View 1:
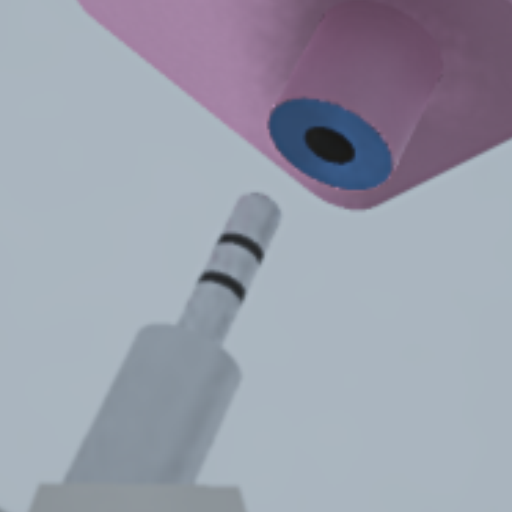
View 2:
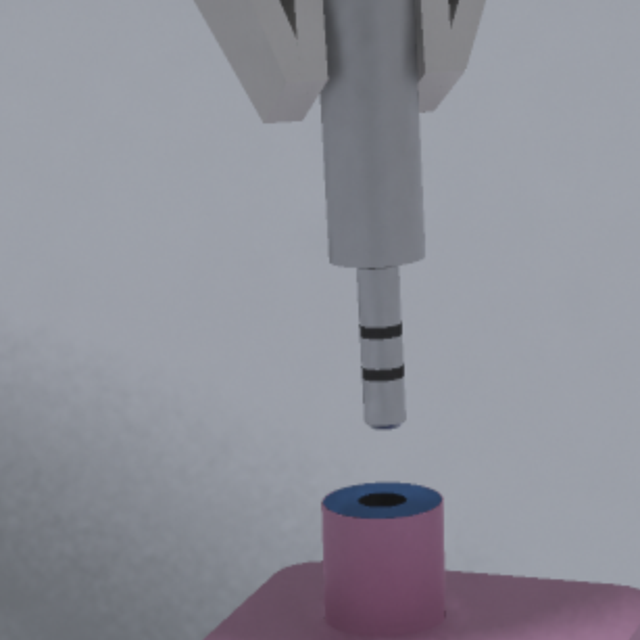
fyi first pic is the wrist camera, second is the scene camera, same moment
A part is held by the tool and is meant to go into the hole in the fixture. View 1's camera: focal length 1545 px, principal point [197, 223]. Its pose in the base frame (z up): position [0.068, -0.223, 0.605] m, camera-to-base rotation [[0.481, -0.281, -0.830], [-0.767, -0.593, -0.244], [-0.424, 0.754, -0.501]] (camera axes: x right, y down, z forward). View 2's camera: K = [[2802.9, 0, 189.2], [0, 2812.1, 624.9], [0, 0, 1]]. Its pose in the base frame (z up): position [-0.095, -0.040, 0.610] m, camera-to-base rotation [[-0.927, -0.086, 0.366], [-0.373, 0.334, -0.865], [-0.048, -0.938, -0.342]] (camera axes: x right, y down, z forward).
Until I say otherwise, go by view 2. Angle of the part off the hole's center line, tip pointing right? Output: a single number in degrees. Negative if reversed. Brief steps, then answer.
Tip at [385, 426]
30 mm back along its center line: [367, 59]
If it were straight, that would be at [376, 61]
The difference has a component of 8.9 px left
At about 12.61 px/mm, that's 8.9 / 12.61 = 0.7 mm
Its tail end leans asin(0.7 / 30) = 1° that way, so its tip points right
So: +1
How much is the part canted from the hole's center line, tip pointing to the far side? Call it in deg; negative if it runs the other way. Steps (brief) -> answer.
If it were straight, the part would be seen about 74° from end-on
It's seen about 76° from end-on
Its tail end leans 76 - 74 = 2° to the far side, so its tip points to the near side
So: -2
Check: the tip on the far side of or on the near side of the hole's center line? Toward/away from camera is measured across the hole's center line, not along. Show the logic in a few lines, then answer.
View 2: tip at [385, 426], hole at [382, 500]
View 1: tip at [262, 203], hole at [329, 145]
Let g be the gap along the axis, d the offset away from view 2's camera, and s the offset to the right in view 2
s ≈ 0.4 mm
In view 2 it looks 6.1 mm out along the axis: 0.95 g + 0.3 d = 6.1
In view 1 it looks -2.4 mm across the axis (right is positive): 1.0 d - 0.02 s = -2.4
Solving: g = 7.2 mm, d = -2.4 mm
So: near side
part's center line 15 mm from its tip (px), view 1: [182, 369]
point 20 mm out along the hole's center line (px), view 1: [219, 356]
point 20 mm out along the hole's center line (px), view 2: [376, 267]
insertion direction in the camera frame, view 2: [0.05, 0.94, 0.34]
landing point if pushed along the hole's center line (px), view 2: [387, 509]
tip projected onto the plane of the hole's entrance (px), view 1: [300, 133]
